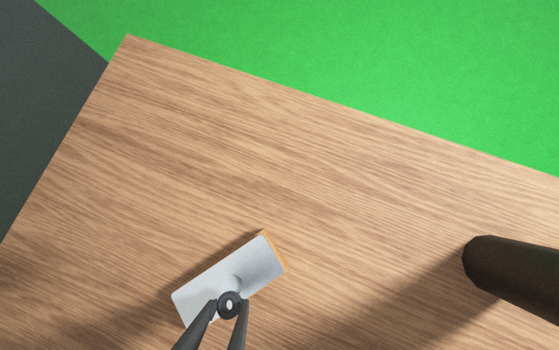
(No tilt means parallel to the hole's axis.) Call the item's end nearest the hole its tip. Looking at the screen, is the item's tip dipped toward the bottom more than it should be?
Yes

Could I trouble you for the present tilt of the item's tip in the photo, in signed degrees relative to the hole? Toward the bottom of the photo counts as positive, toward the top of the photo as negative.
+14.1°

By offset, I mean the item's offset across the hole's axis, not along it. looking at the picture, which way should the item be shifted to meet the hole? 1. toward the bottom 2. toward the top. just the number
2

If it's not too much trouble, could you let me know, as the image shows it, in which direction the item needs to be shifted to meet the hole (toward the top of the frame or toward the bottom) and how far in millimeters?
Toward the top of the frame, 7.0 mm

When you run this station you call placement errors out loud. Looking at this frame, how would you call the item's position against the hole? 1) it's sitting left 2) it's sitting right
2

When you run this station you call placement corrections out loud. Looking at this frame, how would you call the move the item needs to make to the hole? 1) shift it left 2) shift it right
1
